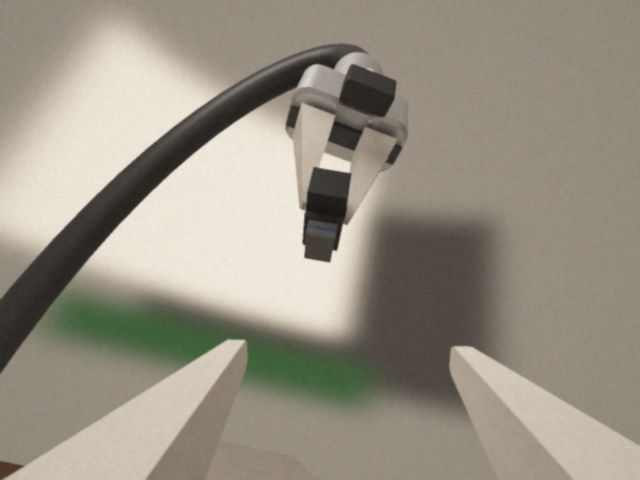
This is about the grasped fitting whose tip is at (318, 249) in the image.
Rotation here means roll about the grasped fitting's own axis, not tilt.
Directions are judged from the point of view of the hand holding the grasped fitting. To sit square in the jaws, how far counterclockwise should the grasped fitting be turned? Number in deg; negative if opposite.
11.3
